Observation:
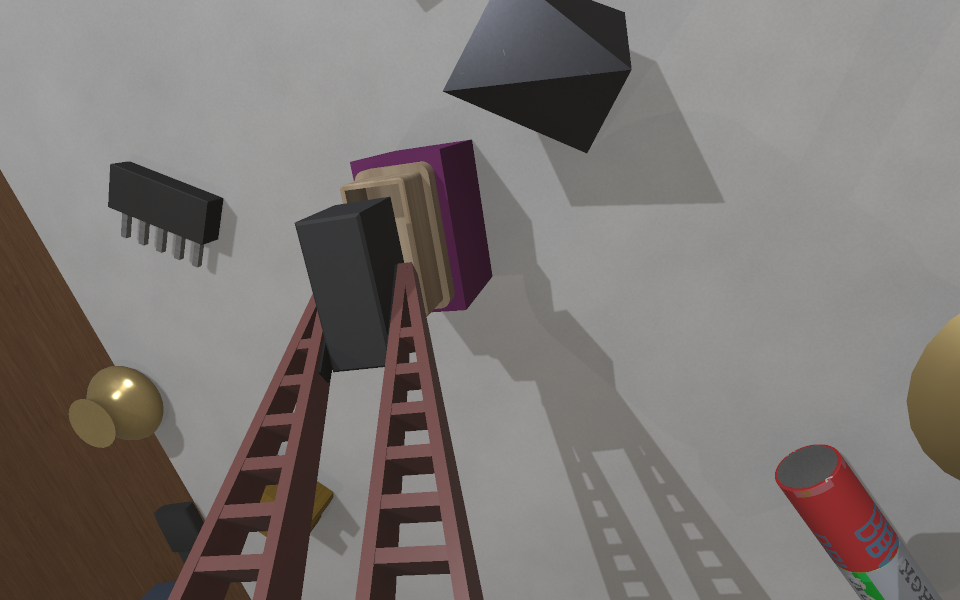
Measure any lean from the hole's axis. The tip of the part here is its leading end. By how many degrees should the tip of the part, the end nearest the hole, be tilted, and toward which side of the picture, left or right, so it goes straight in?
7° to the right
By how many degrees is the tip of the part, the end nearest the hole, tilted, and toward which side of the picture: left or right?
7° to the left
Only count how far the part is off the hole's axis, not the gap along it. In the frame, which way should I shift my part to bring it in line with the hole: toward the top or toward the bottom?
top
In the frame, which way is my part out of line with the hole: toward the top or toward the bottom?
bottom
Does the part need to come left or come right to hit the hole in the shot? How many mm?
Left, 2.2 mm
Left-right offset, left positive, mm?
-2.2 mm
